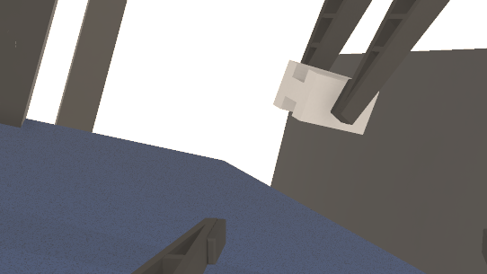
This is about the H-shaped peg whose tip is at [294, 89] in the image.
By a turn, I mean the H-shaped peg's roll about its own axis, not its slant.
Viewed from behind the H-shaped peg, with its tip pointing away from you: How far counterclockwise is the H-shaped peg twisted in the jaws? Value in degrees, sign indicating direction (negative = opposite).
13
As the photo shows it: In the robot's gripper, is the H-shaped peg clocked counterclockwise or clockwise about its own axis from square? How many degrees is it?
13° clockwise
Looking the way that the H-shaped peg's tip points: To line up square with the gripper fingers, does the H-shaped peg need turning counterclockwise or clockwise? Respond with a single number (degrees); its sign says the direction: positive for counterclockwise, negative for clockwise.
-13
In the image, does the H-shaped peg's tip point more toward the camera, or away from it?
toward
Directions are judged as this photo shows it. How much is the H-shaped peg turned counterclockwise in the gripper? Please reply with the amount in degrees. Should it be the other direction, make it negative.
-13
